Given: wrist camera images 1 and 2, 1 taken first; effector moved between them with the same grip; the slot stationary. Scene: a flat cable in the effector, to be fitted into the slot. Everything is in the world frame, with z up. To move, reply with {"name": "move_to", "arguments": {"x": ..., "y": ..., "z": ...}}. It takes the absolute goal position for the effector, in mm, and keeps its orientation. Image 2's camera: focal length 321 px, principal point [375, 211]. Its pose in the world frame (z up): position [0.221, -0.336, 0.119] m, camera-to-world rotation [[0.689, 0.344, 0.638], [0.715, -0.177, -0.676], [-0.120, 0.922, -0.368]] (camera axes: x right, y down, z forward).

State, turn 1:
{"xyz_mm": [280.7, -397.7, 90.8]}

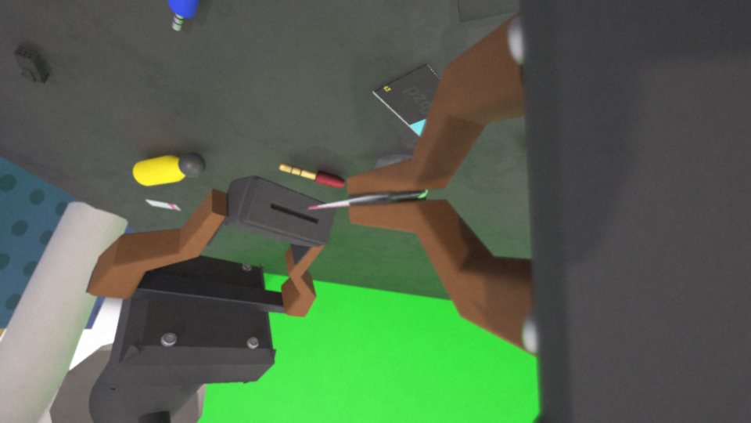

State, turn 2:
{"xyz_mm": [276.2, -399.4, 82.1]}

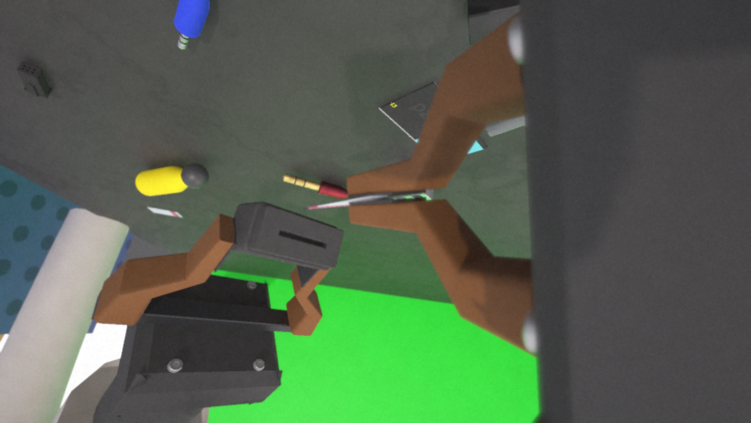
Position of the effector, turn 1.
[280.7, -397.7, 90.8]
